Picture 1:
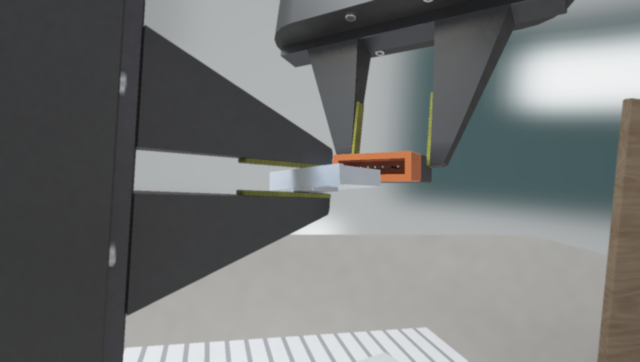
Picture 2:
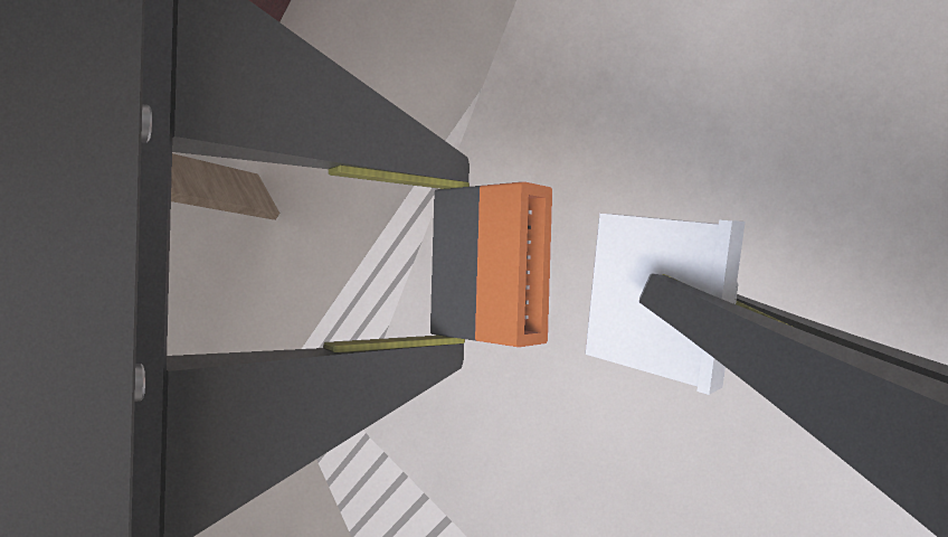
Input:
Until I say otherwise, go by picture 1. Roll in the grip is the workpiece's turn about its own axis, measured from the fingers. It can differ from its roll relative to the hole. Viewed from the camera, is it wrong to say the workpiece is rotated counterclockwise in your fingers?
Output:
No
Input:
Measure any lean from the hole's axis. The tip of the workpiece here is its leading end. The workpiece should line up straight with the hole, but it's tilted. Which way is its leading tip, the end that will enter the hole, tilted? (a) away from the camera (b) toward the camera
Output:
b
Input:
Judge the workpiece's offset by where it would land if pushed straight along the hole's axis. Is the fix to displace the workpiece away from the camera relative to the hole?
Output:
No
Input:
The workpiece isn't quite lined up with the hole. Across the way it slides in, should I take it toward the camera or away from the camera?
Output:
toward
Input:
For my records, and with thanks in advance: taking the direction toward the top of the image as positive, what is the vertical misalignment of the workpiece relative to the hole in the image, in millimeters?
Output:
-6.0 mm
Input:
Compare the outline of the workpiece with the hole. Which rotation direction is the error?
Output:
Counterclockwise
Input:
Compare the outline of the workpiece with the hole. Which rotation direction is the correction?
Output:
Clockwise
